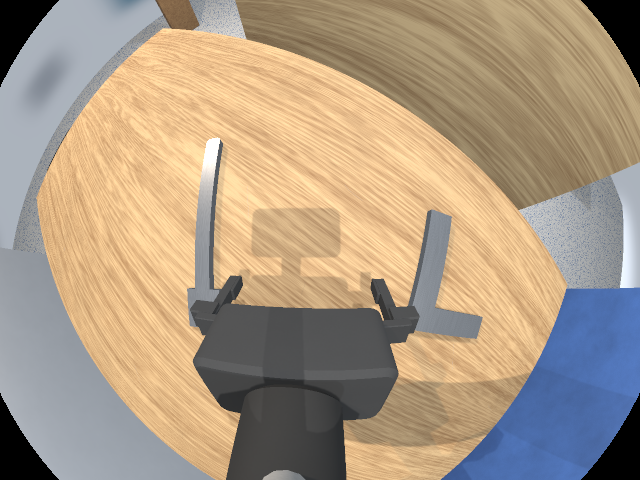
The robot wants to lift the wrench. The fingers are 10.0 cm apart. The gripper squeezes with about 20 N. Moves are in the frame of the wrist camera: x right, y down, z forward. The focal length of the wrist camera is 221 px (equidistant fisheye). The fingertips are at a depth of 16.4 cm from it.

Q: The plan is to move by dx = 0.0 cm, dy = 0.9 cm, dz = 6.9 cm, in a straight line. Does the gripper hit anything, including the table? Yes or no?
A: Yes

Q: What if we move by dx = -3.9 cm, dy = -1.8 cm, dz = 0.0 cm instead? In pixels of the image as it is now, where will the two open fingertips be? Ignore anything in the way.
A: (200, 256) and (320, 260)

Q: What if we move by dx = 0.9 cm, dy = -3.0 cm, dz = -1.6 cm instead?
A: (246, 242) and (389, 244)

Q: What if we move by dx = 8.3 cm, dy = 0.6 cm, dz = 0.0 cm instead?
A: (348, 289) and (458, 284)

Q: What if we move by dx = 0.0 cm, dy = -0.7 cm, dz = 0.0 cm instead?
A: (242, 271) and (371, 274)

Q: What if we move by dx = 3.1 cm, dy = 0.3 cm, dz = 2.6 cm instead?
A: (286, 278) and (397, 279)
